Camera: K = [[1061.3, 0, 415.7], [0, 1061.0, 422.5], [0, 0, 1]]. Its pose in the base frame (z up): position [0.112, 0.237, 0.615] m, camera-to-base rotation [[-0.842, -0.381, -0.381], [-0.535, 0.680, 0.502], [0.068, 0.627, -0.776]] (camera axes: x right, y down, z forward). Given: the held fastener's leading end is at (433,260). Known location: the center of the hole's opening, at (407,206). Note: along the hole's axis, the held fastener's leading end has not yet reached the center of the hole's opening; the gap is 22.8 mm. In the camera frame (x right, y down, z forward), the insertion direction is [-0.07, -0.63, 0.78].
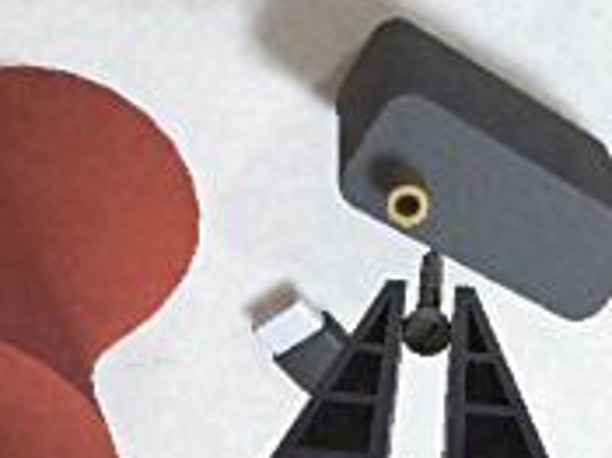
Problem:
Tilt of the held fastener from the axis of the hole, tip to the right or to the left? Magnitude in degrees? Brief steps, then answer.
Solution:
Tip at (433,260)
20 mm back along its center line: (427,325)
If it were straight, that would be at (443,326)
The difference has a component of 15.7 px to the left
At about 6.52 px/mm, that's 15.7 / 6.52 = 2.4 mm
Its rear end leans asin(2.4 / 20) = 7° that way, so its tip points to the right
=> 7° right

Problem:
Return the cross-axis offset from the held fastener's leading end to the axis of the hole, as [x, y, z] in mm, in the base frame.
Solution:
[1.6, 2.9, 0.0]

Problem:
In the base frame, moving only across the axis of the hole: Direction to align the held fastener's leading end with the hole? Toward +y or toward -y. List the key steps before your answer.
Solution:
Move to the right ≈ -3.1 mm, along [-0.77, -0.64, 0.00]
Move away from the viewer ≈ 1.2 mm, along [-0.64, 0.77, 0.00]
y: -3.1 × -0.64 + 1.2 × 0.77 = 2.9 mm
=> +y

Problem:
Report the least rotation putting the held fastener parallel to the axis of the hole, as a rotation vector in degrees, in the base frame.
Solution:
[3, -6, 0]

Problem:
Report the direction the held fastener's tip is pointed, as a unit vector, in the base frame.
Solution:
[-0.11, -0.05, -0.99]

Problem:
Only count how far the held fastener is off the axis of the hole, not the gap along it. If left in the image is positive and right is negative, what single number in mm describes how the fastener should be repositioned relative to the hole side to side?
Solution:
+3.1 mm

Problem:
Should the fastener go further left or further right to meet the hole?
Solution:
left

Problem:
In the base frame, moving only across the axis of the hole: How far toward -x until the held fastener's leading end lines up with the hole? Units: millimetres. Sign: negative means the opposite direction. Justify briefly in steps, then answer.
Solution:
Move to the right ≈ -3.1 mm, along [-0.77, -0.64, 0.00]
Move away from the viewer ≈ 1.2 mm, along [-0.64, 0.77, 0.00]
x: -3.1 × -0.77 + 1.2 × -0.64 = 1.6 mm
=> -1.6

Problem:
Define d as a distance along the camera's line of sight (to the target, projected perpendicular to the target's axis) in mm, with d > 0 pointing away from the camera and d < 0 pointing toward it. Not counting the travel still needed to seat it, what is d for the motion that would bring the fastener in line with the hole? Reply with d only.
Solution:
1.2

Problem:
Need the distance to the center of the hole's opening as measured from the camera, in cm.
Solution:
20.1 cm

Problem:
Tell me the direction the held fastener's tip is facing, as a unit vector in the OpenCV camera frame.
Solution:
[0.06, -0.62, 0.79]

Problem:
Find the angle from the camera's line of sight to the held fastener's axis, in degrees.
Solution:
29

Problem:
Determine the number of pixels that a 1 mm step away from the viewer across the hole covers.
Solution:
4.9

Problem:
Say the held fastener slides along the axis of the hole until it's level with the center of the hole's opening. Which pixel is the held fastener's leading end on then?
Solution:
(423,197)
